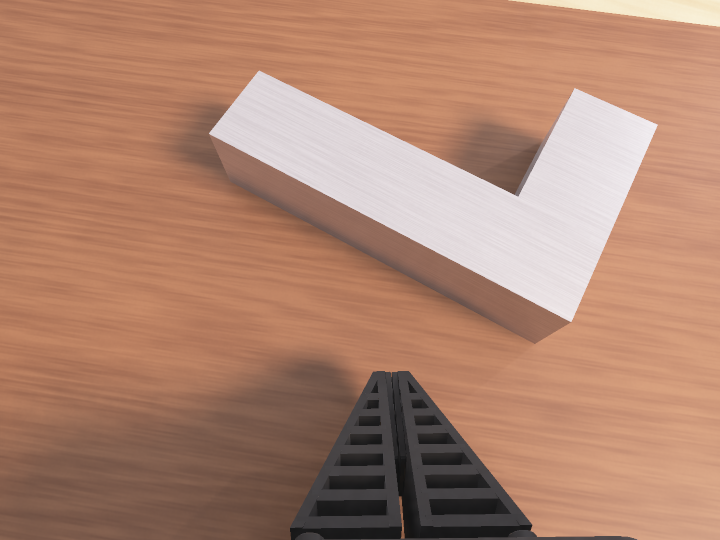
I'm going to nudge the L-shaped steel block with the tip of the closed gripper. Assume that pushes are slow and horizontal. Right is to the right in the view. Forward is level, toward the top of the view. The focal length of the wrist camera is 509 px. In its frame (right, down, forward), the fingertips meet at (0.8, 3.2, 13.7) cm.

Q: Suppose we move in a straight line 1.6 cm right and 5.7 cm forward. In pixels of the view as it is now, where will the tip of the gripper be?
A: (438, 202)

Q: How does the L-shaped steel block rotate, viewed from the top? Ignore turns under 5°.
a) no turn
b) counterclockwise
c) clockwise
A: a
